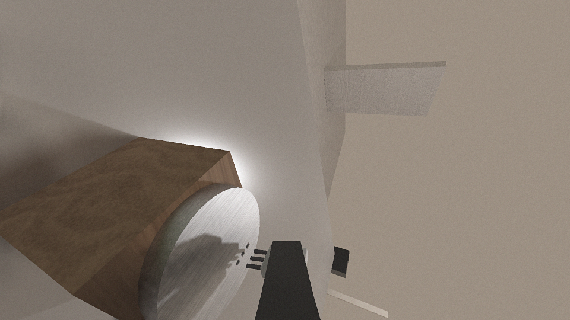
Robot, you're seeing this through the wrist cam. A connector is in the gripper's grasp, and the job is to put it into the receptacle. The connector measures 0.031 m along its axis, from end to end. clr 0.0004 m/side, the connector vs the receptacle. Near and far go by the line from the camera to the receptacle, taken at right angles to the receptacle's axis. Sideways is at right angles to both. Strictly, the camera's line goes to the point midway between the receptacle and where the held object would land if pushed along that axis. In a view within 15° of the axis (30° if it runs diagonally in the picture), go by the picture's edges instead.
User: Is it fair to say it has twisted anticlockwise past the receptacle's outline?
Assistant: No
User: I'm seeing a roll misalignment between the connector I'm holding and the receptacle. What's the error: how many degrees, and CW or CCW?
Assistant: 17° CW
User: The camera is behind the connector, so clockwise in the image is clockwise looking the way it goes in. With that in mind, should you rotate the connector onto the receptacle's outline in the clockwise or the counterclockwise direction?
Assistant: Rotate it in the counterclockwise direction.
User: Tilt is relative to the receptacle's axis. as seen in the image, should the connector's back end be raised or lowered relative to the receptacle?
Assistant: it should be lowered.
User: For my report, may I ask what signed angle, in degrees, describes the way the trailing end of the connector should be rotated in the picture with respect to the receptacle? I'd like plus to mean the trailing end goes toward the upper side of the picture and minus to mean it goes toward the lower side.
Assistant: -12°
